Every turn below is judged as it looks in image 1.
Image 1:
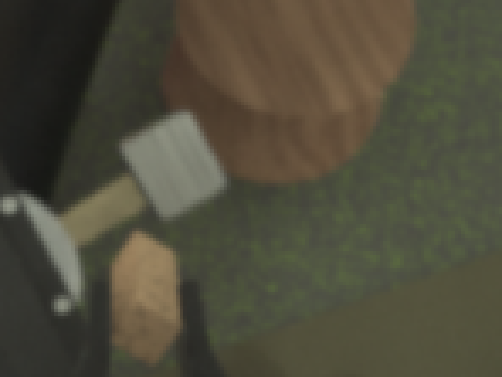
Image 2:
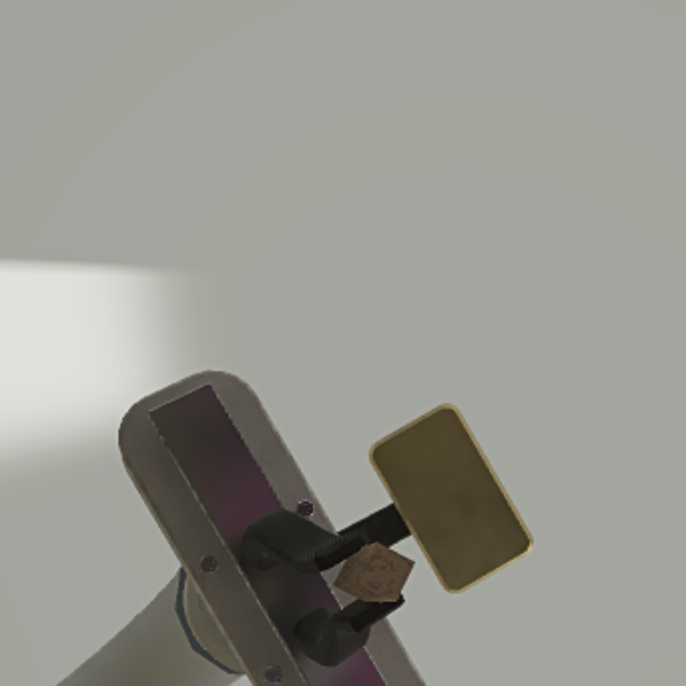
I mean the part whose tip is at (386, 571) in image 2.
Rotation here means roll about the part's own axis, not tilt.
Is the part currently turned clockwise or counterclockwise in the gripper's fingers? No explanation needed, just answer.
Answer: Clockwise
